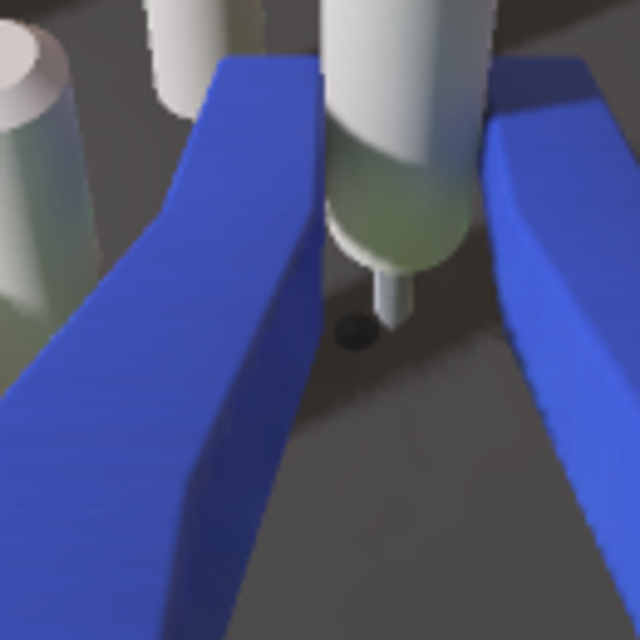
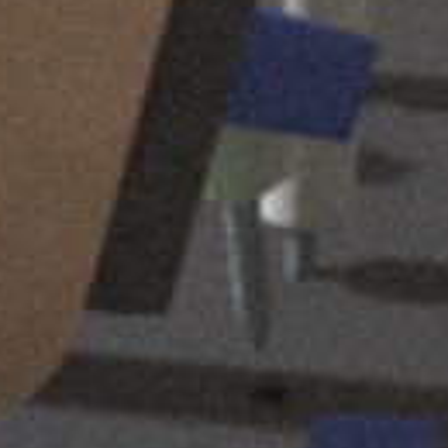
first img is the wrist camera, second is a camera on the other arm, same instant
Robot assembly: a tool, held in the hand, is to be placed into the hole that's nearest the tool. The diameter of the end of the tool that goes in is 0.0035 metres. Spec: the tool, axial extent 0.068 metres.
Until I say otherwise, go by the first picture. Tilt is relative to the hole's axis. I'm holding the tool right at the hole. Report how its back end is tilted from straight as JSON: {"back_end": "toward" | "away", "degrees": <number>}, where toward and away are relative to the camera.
{"back_end": "toward", "degrees": 12.7}

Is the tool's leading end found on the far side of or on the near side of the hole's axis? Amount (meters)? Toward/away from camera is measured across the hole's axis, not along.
Near side, 0.007 m
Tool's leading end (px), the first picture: x=392, y=328
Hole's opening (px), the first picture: x=355, y=331
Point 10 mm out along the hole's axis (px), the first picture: x=354, y=266
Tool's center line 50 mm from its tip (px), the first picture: x=407, y=25
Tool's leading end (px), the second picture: x=259, y=352
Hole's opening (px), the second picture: x=269, y=394
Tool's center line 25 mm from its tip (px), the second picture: x=236, y=148
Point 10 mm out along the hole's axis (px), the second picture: x=272, y=312
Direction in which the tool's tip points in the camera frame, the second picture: [0.03, 0.79, 0.62]
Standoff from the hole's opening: 0.009 m
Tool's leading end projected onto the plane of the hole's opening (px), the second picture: x=256, y=429
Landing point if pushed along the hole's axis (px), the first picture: x=392, y=388

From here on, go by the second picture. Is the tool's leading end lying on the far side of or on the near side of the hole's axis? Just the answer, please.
Near side

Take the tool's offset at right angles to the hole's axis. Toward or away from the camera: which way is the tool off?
Toward the camera
